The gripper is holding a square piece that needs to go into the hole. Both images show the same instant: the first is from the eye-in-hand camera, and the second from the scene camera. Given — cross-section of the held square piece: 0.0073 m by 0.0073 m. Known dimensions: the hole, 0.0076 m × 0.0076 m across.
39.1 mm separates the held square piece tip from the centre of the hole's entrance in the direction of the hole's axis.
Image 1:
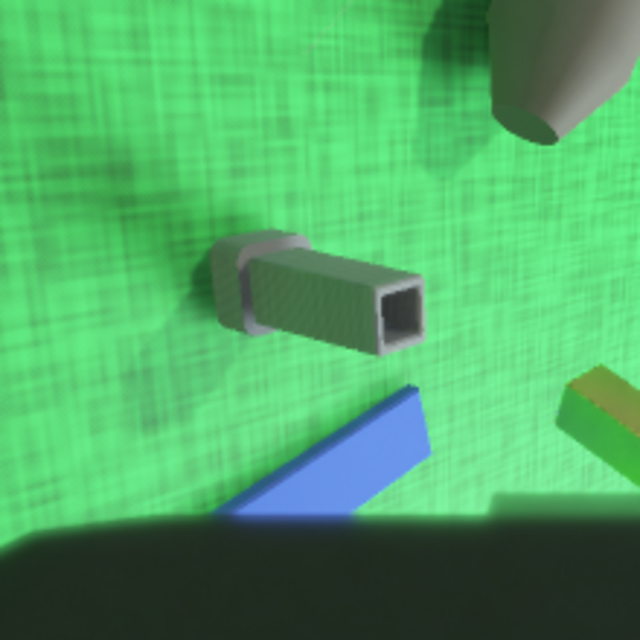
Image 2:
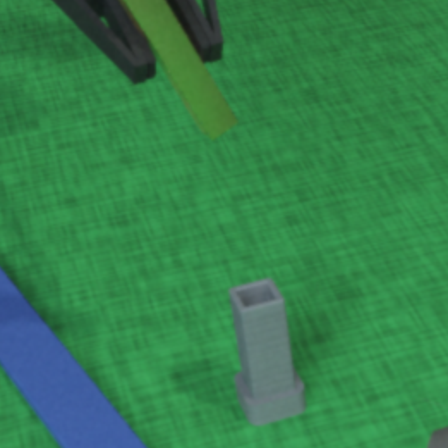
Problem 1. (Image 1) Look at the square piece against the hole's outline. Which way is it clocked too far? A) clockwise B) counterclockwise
B
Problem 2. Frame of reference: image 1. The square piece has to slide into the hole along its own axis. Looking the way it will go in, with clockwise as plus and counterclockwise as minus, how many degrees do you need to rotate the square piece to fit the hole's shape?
+8°
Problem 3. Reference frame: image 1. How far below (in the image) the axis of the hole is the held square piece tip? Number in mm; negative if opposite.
4
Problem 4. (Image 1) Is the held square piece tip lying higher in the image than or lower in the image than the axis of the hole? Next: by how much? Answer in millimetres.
lower, 4 mm
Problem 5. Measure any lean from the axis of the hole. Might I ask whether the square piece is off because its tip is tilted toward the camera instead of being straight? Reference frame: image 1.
Yes
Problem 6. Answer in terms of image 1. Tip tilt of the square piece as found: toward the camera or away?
As found, the tip is tilted 7° toward the camera.
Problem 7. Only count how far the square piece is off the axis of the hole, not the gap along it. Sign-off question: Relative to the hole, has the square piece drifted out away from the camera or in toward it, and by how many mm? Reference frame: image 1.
In toward the camera, 9 mm
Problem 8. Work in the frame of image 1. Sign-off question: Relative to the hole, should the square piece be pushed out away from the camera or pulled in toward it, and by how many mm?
Out away from the camera, 9 mm
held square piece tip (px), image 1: (576, 392)
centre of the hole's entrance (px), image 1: (402, 315)
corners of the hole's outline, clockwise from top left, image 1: (382, 296), (418, 286), (420, 334), (385, 345)
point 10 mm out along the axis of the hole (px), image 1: (453, 328)
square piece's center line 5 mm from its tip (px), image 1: (605, 414)
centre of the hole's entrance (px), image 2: (256, 293)
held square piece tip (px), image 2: (220, 127)
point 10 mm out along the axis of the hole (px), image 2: (251, 257)
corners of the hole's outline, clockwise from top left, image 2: (236, 289), (266, 281), (276, 297), (245, 305)
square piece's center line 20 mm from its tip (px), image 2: (176, 56)
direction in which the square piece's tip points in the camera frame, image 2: [0.37, 0.67, 0.65]
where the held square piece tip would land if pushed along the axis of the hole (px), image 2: (242, 273)
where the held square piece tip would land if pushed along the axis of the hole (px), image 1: (353, 334)
